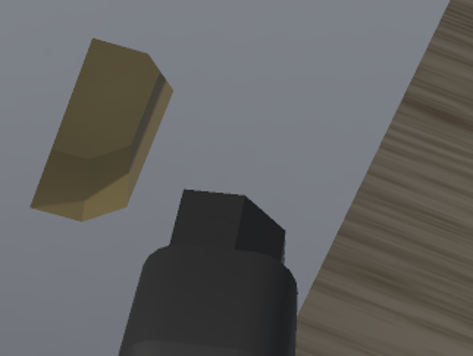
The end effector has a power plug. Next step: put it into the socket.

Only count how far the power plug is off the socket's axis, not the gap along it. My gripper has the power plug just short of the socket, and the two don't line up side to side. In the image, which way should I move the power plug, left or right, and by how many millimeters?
Left, 12 mm
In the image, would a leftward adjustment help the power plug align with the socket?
Yes
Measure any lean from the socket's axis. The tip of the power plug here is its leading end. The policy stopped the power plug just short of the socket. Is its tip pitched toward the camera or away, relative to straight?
Its tip is pitched away from the camera.
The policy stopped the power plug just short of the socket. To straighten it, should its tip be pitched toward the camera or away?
Its tip should be pitched toward the camera.
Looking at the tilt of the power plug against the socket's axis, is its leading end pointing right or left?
Right
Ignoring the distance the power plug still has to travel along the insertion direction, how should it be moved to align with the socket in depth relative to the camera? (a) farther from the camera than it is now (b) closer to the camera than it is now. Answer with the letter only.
b
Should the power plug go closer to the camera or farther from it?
Closer
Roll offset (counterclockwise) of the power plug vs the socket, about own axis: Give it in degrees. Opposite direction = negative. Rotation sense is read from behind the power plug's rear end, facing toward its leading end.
18
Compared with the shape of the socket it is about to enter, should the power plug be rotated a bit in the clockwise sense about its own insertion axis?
Yes
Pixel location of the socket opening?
[105, 137]
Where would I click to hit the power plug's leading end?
[233, 293]
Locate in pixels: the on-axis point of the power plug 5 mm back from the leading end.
[225, 332]
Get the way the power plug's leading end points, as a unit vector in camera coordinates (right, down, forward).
[0.17, -0.38, 0.91]
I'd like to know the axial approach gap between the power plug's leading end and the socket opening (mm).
18 mm
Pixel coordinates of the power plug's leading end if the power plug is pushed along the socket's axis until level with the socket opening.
[230, 162]
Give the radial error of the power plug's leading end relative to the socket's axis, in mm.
12 mm
